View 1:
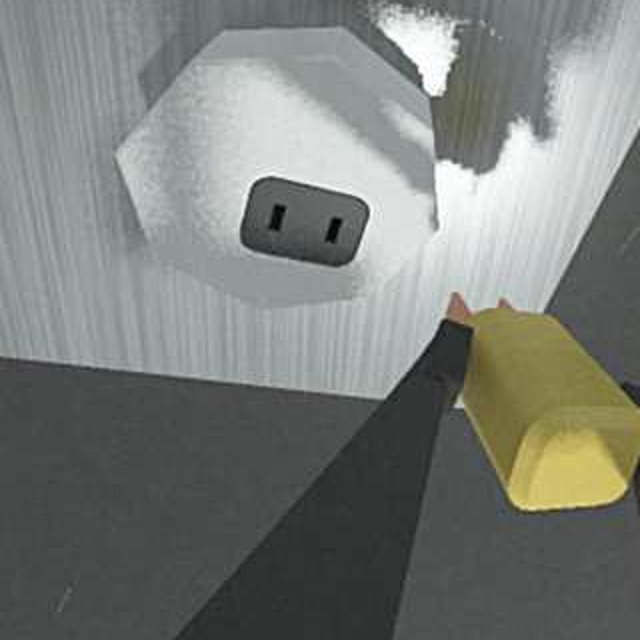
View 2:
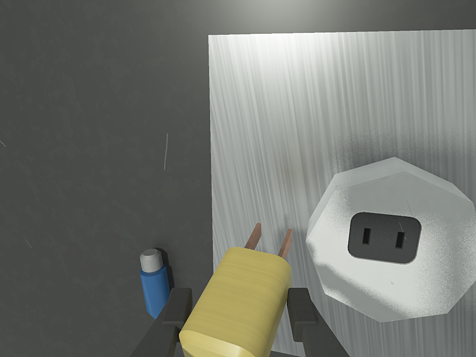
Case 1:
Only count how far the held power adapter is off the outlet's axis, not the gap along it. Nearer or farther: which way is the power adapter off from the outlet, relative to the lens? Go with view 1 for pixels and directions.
Farther
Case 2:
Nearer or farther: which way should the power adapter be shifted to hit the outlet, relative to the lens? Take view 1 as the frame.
Nearer
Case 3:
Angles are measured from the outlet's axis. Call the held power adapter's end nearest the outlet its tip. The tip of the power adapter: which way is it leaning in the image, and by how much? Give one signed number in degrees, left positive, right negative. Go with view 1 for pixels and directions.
11°
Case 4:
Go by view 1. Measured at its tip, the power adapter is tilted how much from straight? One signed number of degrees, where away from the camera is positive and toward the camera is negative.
+13°
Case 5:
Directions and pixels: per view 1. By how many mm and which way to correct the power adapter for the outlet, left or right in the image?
39.5 mm left
